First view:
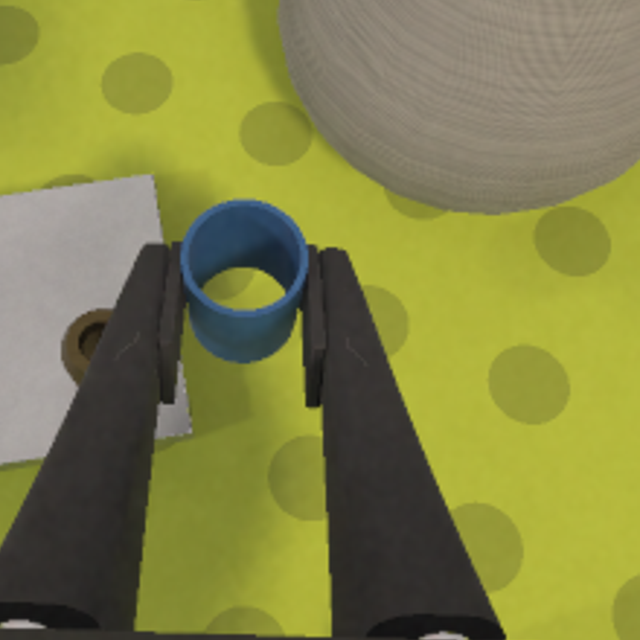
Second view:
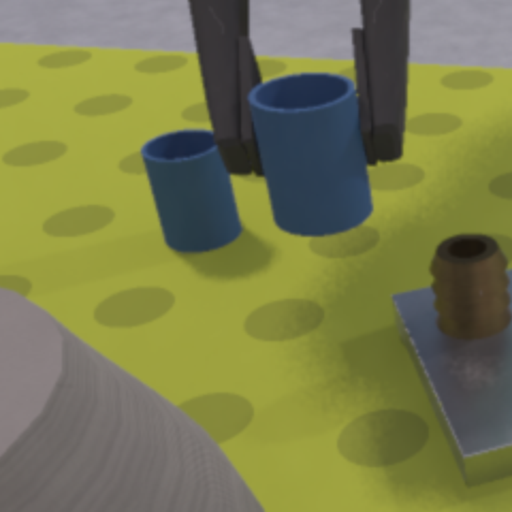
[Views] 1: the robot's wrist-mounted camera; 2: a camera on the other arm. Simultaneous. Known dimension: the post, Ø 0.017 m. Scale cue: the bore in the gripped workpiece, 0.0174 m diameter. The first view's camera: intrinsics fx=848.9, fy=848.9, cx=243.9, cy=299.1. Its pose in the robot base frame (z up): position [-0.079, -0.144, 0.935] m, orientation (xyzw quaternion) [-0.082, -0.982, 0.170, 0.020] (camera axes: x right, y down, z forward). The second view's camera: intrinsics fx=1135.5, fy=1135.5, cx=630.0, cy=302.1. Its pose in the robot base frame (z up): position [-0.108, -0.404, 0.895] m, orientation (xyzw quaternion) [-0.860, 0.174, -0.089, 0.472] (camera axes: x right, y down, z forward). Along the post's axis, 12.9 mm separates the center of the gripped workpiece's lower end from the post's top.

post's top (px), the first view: x=99, y=341
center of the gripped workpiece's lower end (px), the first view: x=242, y=311
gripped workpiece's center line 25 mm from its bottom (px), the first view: x=244, y=259
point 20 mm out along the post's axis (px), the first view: x=82, y=308
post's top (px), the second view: x=467, y=248
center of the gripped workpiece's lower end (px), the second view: x=324, y=213
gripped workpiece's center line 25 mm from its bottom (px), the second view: x=303, y=97
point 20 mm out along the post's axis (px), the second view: x=458, y=163
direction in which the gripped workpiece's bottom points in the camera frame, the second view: [0.01, 0.84, 0.54]
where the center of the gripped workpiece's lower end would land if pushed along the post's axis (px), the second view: x=333, y=268
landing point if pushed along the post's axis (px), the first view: x=242, y=333
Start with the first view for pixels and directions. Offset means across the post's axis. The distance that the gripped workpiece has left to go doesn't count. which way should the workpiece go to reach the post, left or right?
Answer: left
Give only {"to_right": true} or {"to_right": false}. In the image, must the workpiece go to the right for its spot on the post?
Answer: {"to_right": false}
